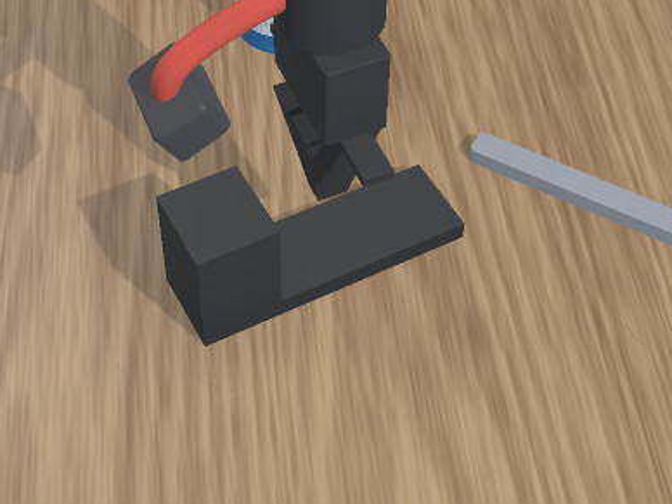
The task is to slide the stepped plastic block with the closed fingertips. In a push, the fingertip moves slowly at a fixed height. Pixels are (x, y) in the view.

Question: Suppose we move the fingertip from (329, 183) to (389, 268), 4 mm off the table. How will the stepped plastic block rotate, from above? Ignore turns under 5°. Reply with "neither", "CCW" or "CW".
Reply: CW
